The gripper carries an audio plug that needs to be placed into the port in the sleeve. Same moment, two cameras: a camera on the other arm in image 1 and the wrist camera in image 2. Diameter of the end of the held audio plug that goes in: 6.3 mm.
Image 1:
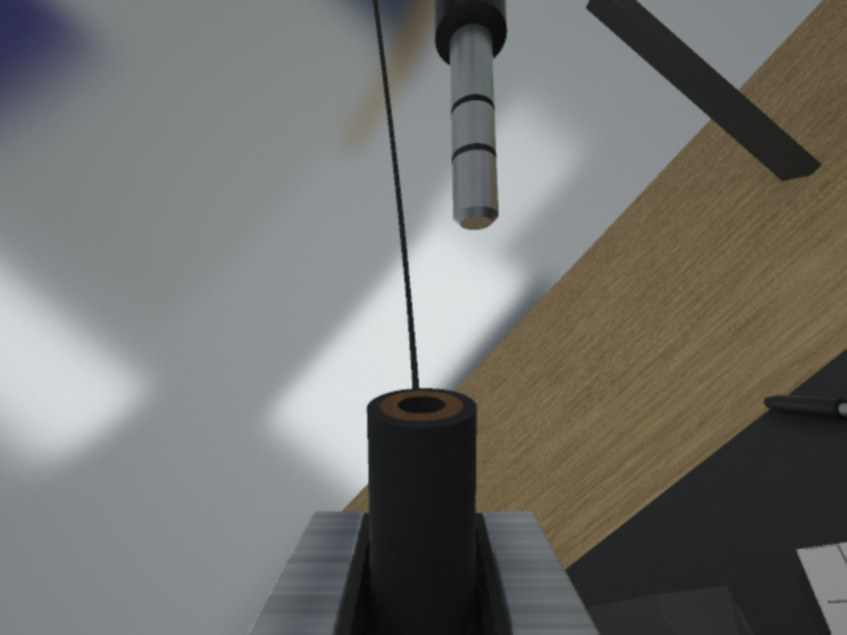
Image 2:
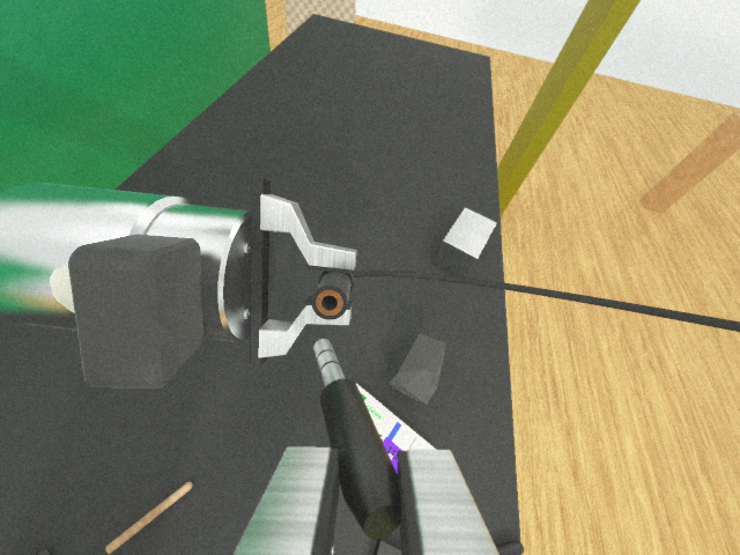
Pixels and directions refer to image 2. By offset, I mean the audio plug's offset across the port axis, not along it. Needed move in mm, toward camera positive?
7.3 mm

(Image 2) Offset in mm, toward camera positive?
-7.3 mm
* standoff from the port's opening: 25.5 mm
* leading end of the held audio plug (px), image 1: (475, 223)
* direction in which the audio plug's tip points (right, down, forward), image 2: [-0.30, -0.26, 0.92]
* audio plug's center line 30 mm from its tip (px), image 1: (470, 39)
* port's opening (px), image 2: (329, 303)
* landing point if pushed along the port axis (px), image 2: (329, 319)
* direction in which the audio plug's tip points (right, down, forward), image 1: [0.00, 0.98, -0.18]

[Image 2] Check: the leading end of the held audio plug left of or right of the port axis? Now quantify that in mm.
right, 2.3 mm
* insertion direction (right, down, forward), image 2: [-0.02, -0.24, 0.97]
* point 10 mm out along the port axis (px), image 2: (326, 310)
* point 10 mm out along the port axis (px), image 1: (421, 335)
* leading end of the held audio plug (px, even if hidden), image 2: (322, 345)
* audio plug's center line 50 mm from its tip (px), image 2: (359, 453)
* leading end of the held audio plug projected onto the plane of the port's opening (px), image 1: (474, 402)
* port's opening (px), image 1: (421, 404)
